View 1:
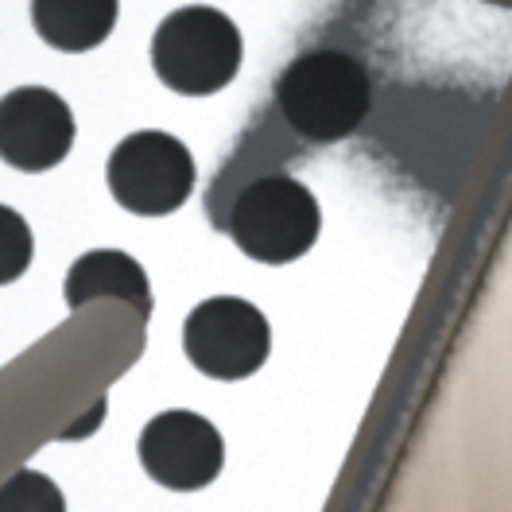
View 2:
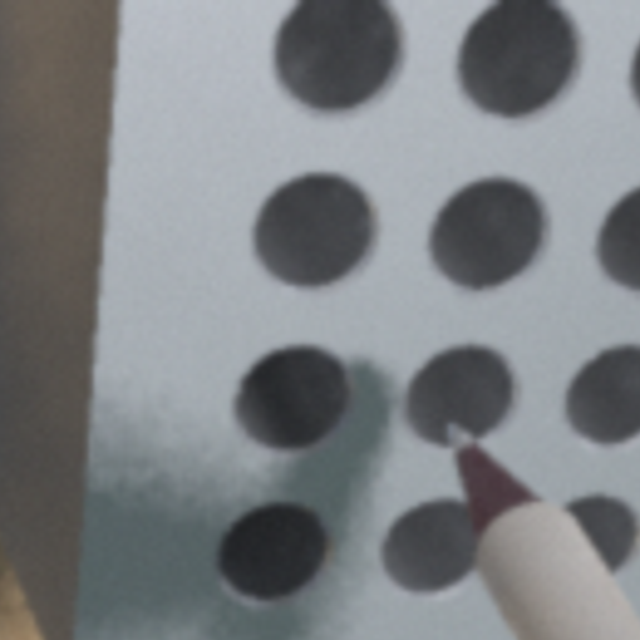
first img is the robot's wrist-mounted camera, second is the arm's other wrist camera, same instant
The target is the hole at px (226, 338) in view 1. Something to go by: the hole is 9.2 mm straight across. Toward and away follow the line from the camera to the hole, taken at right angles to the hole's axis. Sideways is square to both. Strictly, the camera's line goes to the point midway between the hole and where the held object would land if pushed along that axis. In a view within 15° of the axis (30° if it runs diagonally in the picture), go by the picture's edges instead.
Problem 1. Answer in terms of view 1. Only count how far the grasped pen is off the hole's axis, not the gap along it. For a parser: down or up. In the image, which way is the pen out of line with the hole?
up
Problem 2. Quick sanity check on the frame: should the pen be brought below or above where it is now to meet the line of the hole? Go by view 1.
Below
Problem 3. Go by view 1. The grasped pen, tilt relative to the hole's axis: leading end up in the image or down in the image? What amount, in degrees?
0°
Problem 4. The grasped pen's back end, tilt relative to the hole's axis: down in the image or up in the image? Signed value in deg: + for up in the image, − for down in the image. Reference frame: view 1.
0
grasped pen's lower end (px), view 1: [153, 298]
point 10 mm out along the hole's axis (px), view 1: [203, 360]
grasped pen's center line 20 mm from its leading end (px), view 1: [97, 344]
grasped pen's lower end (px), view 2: [452, 428]
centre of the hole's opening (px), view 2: [316, 235]
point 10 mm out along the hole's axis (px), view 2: [356, 301]
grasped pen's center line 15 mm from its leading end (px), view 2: [521, 540]
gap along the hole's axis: 17 mm
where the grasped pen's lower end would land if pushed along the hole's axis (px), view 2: [380, 313]
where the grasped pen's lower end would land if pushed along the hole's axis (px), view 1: [194, 264]
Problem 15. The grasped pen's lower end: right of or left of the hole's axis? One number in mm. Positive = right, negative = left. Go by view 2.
1
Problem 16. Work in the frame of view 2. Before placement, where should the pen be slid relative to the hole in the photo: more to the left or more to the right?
It should be slid more to the left.
